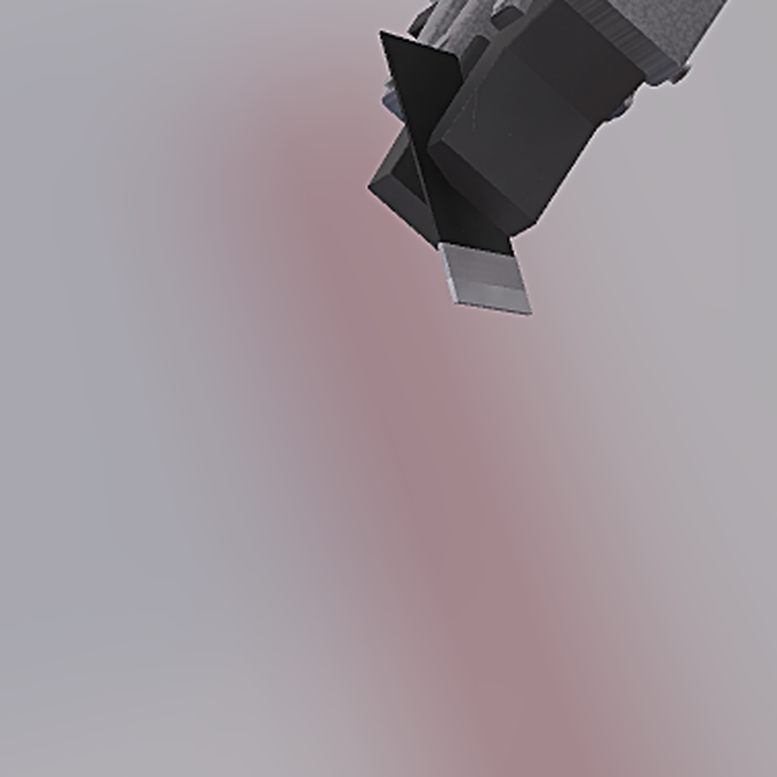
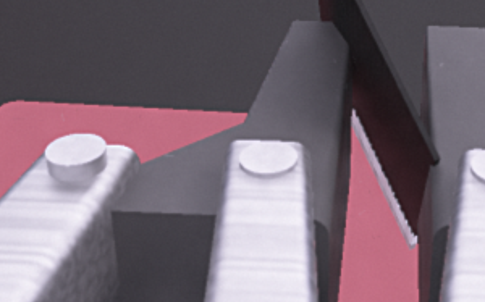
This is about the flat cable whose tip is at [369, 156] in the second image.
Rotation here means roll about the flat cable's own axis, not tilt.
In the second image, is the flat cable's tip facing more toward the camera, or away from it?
Away

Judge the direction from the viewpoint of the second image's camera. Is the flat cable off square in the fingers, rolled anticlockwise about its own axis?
Yes
